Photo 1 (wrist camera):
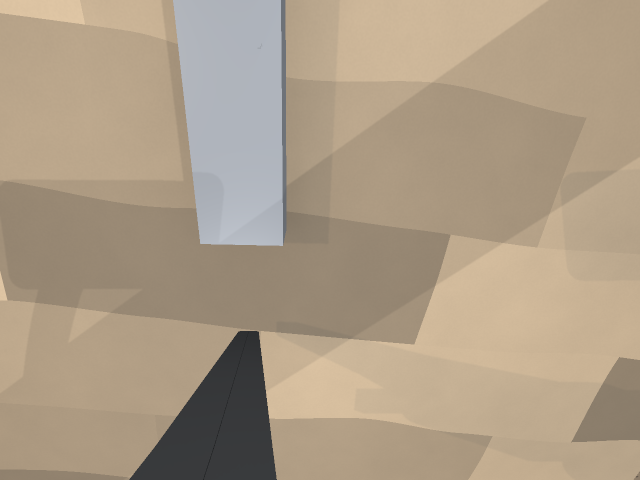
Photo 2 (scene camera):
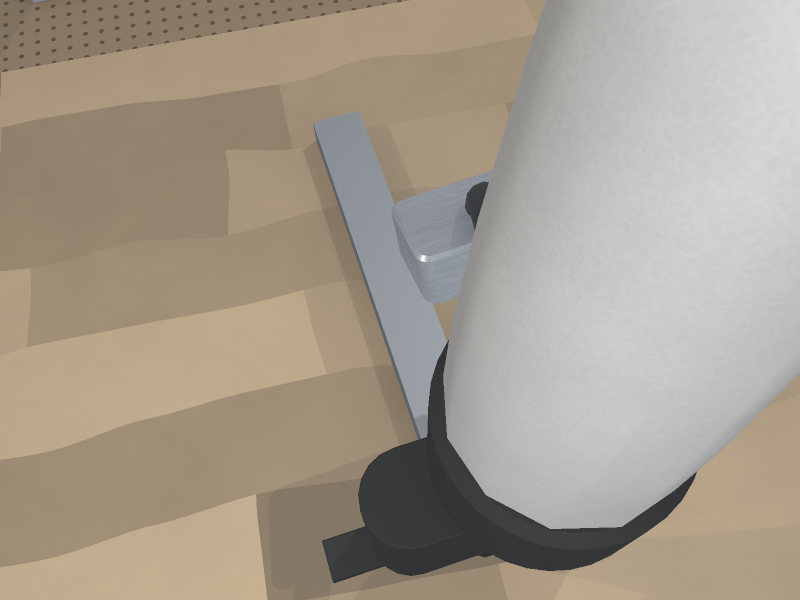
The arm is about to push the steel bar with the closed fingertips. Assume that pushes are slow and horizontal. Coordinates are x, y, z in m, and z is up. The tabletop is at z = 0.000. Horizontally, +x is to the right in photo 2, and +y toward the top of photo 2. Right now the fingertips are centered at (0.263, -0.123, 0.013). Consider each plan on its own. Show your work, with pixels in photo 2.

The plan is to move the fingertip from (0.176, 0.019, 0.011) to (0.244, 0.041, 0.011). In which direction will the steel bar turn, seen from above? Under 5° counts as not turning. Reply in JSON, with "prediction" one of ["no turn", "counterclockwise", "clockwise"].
Center of mass: (390, 274)
Path: (318, 282) to (439, 247)
Looking along the push, its line passes 0.007 m left of the center of mass.
Pushing on the left turns it clockwise.
Answer: {"prediction": "clockwise"}

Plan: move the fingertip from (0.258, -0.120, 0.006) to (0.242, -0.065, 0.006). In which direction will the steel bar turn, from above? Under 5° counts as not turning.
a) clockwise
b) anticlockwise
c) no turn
Center of mass: (390, 274)
Path: (477, 544) to (441, 433)
The line of the push goes through the center of mass.
That leaves almost no lever to turn it.
Answer: c

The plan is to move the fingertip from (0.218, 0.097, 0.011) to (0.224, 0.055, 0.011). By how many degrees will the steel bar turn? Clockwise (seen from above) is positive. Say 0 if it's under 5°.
Center of mass: (390, 274)
Path: (395, 166) to (405, 226)
Looking along the push, its line passes 0.012 m left of the center of mass.
The fingertip meets that side 80° from head-on, so it slides along it, and the force ends up near the center of mass.
Answer: 0

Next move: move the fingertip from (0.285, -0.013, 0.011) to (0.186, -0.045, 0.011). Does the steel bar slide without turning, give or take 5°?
Center of mass: (390, 274)
Path: (520, 333) to (331, 391)
Looking along the push, its line passes 0.057 m left of the center of mass.
Pushing on the left turns it clockwise.
Answer: No

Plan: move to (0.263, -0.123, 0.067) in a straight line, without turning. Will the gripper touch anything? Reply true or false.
Path of the gripper's tip: (490, 546) to (501, 526)
Height above the table: 0.013 m to 0.067 m
Nothing is in the way.
Answer: false
